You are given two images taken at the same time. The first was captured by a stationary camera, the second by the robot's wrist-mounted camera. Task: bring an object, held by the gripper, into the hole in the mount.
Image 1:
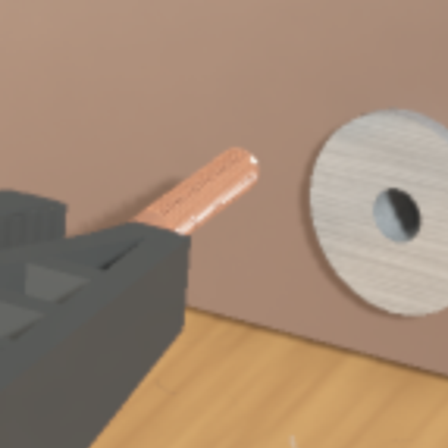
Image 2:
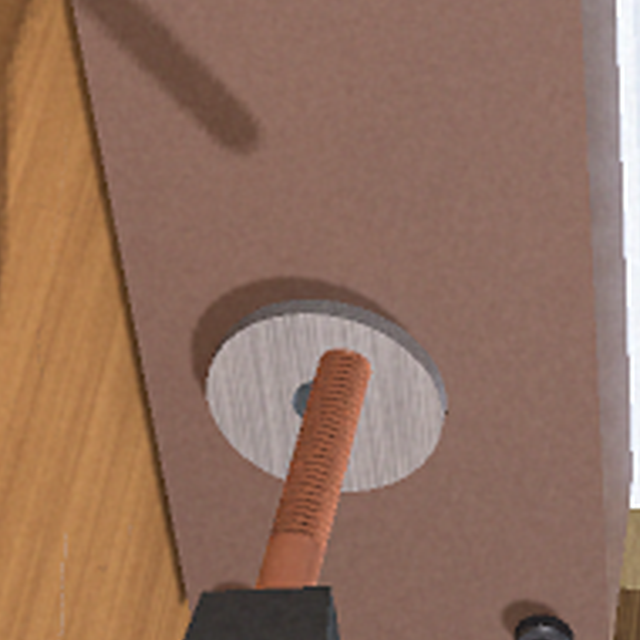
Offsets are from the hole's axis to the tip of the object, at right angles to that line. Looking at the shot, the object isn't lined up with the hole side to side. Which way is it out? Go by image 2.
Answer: Right
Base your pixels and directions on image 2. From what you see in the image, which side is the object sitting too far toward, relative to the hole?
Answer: The right
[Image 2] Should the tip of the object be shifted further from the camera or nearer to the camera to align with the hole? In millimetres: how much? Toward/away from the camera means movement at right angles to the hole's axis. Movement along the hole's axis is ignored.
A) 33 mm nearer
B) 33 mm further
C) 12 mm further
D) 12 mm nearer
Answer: C
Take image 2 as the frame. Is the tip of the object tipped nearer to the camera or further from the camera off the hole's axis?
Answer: Nearer
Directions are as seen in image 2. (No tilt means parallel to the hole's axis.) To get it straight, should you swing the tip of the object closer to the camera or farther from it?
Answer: farther
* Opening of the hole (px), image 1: (397, 215)
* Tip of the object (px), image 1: (240, 168)
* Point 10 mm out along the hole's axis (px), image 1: (337, 248)
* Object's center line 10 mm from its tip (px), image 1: (188, 206)
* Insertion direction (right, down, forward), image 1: [0.53, -0.43, 0.73]
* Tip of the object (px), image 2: (345, 365)
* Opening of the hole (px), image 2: (324, 405)
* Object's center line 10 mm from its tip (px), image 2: (316, 473)
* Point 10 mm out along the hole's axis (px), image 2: (298, 496)
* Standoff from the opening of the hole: 8 mm
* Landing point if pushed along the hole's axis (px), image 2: (365, 292)
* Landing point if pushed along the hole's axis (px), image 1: (289, 143)
